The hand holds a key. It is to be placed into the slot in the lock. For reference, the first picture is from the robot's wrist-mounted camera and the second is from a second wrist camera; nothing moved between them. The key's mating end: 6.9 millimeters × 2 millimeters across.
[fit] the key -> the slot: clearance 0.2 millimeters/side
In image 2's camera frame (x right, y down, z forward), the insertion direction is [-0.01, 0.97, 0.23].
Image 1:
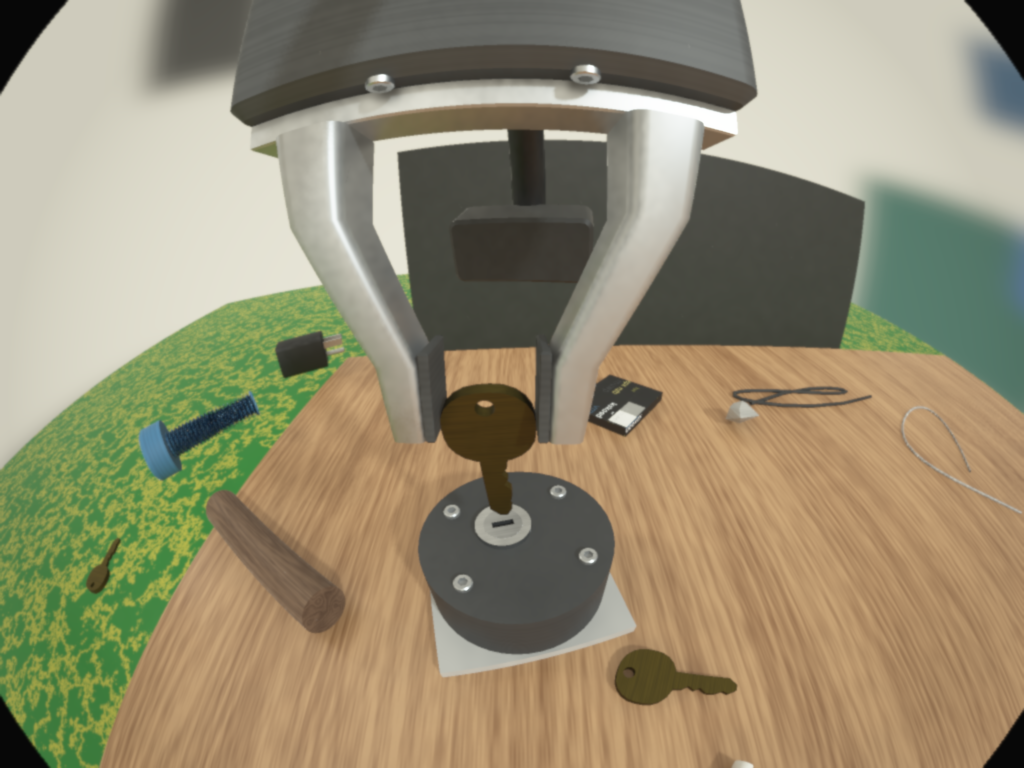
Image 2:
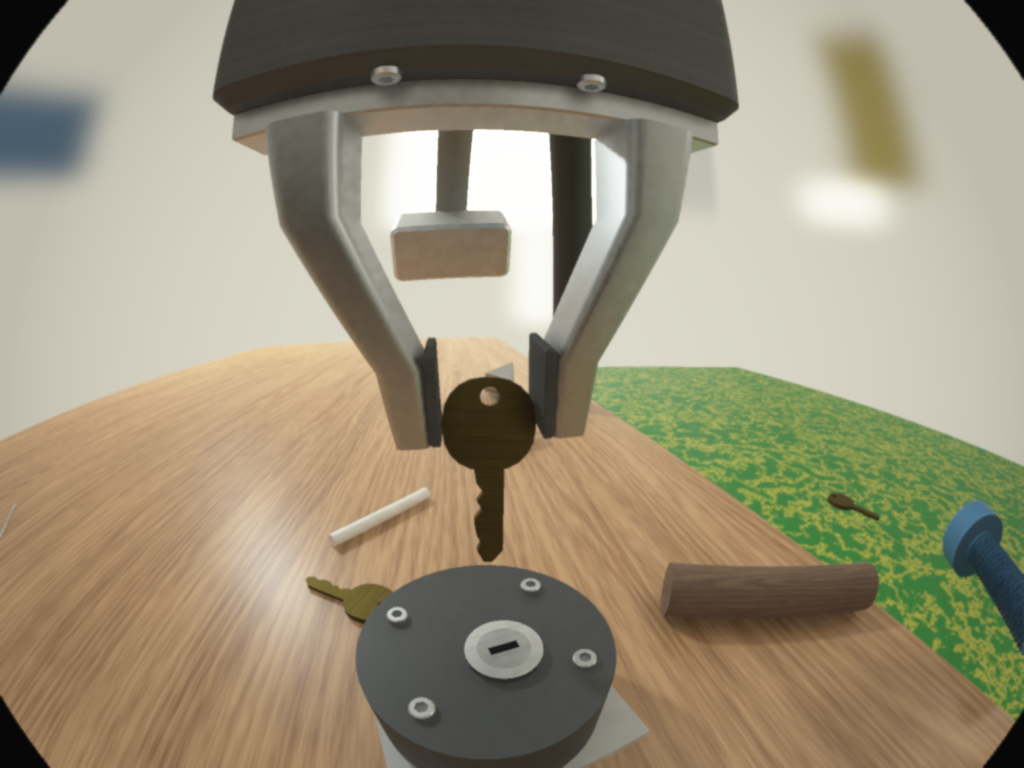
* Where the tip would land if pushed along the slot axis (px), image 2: [489, 613]
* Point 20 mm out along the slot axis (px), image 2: [503, 590]
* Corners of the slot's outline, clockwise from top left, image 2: [487, 648], [516, 640], [520, 646], [491, 655]
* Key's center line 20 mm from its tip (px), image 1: [495, 464]
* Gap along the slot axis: 19 mm

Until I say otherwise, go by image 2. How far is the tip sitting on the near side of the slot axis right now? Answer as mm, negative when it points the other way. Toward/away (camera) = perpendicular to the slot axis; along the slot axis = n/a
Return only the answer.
-12

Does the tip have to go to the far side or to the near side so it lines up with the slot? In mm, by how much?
12 mm to the near side
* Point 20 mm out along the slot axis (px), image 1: [498, 479]
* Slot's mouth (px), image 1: [502, 523]
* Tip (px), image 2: [487, 559]

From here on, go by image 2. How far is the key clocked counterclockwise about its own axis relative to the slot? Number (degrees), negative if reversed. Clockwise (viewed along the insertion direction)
-13

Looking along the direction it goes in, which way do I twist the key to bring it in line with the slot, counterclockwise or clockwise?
Twist it 13° counterclockwise.
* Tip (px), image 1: [504, 511]
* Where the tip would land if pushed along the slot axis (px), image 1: [507, 552]
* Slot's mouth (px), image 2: [503, 647]

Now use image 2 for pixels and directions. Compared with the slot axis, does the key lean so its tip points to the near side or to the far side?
Near side

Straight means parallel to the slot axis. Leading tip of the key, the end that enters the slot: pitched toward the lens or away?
Toward the lens

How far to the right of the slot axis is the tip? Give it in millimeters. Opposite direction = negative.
-3

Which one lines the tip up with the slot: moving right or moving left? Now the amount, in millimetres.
3 mm right

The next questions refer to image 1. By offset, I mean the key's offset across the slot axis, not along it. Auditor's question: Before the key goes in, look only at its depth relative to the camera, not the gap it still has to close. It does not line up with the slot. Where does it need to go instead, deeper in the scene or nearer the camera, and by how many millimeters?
Deeper in the scene, 12 mm

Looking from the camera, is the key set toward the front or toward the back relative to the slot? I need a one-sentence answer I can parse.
It is set toward the front.
